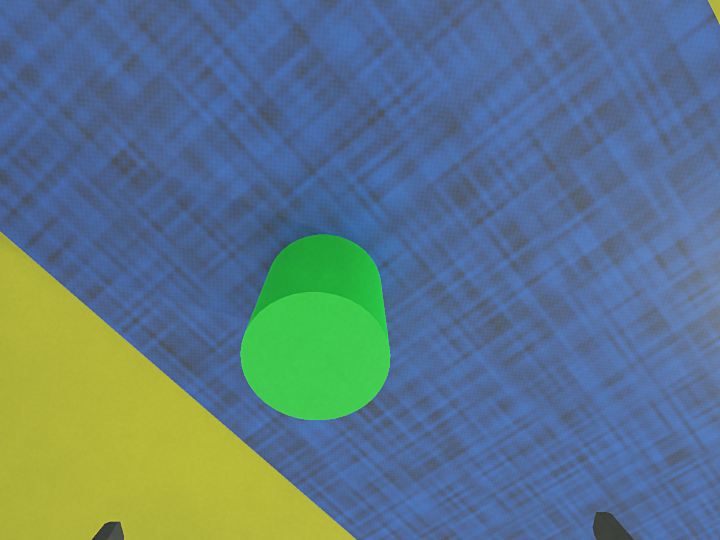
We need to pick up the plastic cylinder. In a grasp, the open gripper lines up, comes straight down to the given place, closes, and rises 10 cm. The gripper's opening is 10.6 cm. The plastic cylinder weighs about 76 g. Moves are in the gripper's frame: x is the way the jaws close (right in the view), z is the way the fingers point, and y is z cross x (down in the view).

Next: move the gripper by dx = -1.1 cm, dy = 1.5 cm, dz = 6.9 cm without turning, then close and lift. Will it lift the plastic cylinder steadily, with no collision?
No
